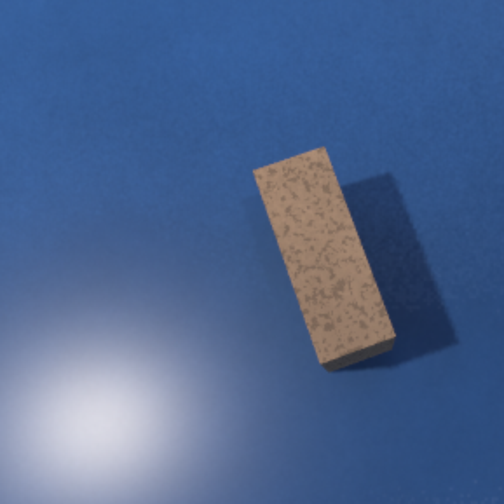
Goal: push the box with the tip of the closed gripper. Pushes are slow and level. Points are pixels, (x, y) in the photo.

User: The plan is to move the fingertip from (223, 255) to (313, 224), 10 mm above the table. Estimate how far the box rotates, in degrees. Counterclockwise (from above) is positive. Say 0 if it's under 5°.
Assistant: -28
